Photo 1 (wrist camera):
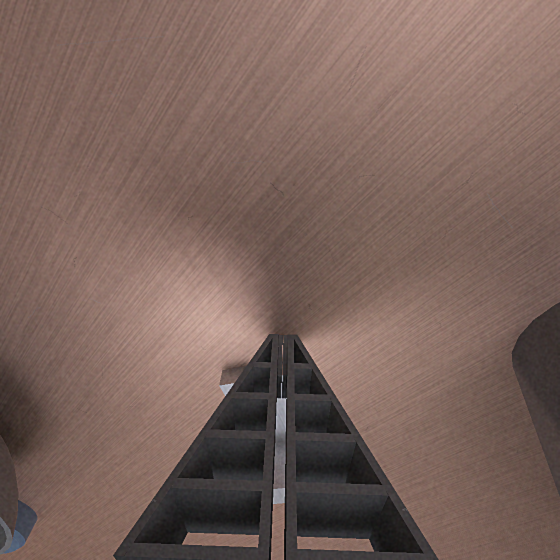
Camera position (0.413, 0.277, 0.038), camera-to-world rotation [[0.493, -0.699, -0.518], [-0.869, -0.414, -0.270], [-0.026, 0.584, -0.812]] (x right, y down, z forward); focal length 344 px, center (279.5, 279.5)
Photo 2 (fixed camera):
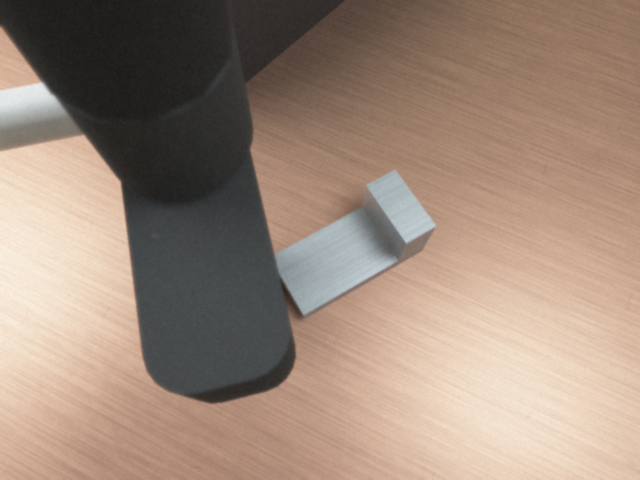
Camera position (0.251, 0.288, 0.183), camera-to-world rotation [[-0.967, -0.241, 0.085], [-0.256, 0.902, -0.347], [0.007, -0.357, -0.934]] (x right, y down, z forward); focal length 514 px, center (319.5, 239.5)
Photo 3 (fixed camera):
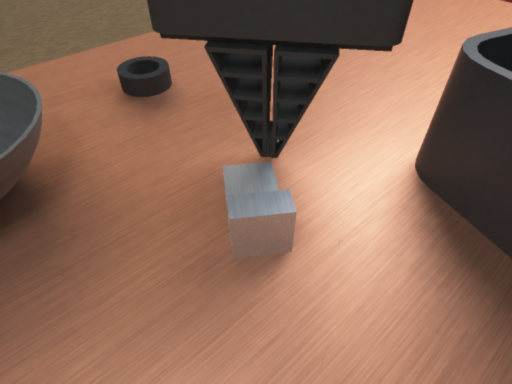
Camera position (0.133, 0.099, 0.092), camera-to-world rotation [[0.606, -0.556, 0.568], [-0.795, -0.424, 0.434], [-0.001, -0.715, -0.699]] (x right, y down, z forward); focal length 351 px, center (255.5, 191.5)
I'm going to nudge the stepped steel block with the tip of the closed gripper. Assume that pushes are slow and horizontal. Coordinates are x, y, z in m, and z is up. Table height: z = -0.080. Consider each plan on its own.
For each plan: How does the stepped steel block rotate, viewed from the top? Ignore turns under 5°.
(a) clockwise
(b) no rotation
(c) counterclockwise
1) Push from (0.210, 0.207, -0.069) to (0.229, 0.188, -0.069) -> c
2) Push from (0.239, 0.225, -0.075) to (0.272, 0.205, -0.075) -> a
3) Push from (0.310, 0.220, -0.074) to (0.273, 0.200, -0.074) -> b
